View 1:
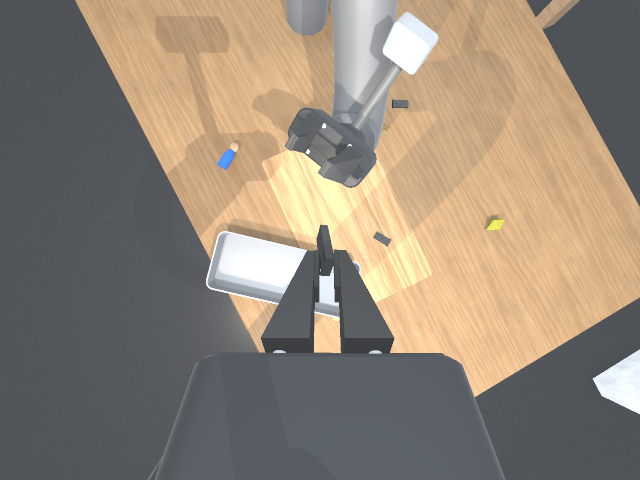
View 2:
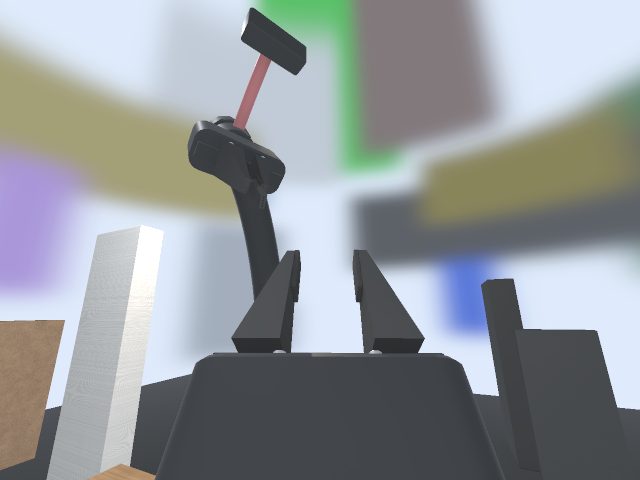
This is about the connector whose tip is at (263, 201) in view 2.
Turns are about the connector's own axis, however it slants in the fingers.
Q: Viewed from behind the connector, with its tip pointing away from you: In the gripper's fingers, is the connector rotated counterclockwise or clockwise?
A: Clockwise
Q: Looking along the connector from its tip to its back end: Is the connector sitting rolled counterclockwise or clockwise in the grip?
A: Counterclockwise
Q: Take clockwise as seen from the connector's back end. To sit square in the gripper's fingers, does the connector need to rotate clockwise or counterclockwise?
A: Counterclockwise
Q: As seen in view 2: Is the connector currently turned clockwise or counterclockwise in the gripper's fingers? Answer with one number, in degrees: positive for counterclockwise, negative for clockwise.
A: 13.2
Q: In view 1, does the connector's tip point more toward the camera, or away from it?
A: Away
